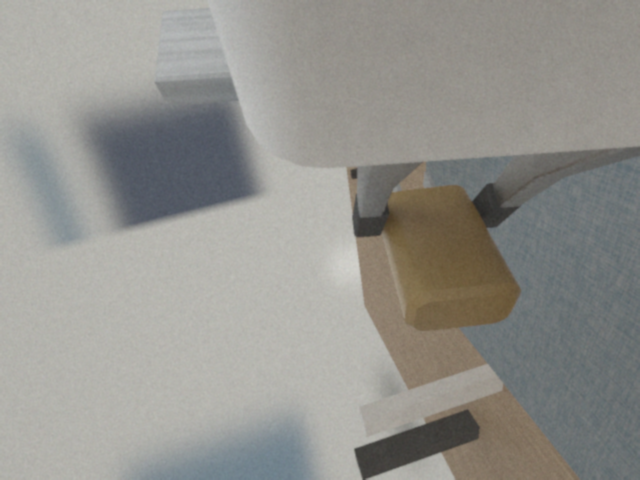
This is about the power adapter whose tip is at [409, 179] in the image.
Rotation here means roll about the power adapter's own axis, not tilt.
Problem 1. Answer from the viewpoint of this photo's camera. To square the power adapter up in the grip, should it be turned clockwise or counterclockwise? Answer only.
clockwise

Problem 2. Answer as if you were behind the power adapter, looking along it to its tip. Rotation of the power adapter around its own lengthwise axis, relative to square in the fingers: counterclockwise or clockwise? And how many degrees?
3° counterclockwise
